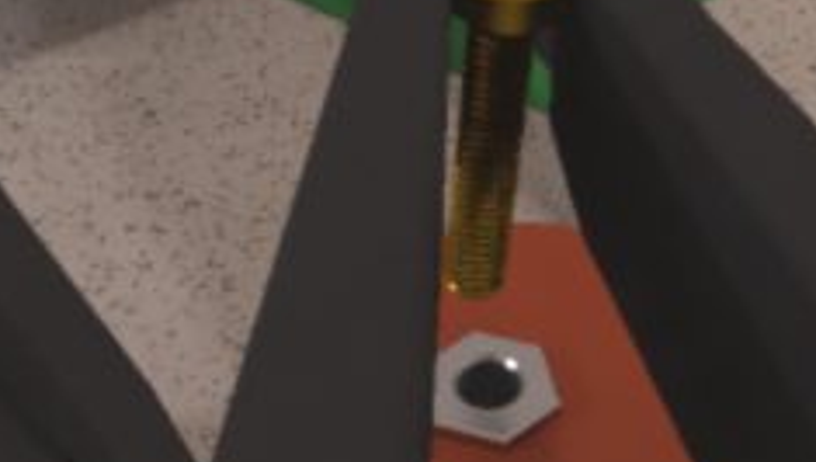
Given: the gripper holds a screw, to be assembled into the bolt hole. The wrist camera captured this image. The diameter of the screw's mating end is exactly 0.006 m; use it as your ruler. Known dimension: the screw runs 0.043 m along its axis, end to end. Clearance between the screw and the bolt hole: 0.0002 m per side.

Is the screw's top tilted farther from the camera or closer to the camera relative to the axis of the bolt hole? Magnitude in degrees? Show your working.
If it were straight, the screw would be seen about 47° from end-on
It's seen about 38° from end-on
Its top leans 47 - 38 = 9° closer to the camera, so its lower end points farther from the camera
Answer: 9° closer

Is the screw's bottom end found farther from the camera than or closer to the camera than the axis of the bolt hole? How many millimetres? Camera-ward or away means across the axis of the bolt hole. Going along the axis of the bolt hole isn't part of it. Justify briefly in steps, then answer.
Lower end at (474, 276), bolt hole at (488, 381)
Gap along the axis ≈ 11.0 mm
Pushed straight in, it lands at (479, 359)
Its miss has a component of 22.2 px farther from the camera
Scale that way ≈ 7.64 px/mm
Offset = 22.2 / 7.64 = 2.9 mm
Answer: 2.9 mm farther

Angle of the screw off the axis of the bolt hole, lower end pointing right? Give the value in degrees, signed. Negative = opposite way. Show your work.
Lower end at (474, 276)
30 mm back along its center line: (498, 55)
If it were straight, that would be at (460, 18)
The difference has a component of 35.1 px right
At about 11.73 px/mm, that's 35.1 / 11.73 = 3.0 mm
Its top leans asin(3.0 / 30) = 6° that way, so its lower end points left
Answer: -6

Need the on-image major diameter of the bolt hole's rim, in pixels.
65

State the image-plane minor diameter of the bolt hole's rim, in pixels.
49

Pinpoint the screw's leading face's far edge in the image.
(473, 252)

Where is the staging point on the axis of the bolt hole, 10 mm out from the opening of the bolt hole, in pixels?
(484, 305)

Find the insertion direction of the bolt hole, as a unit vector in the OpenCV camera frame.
[0.09, 0.86, 0.51]

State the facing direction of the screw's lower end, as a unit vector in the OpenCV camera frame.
[0.00, 0.76, 0.65]

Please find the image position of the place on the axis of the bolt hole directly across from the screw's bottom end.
(484, 297)

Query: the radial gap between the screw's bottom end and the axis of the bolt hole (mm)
3.0
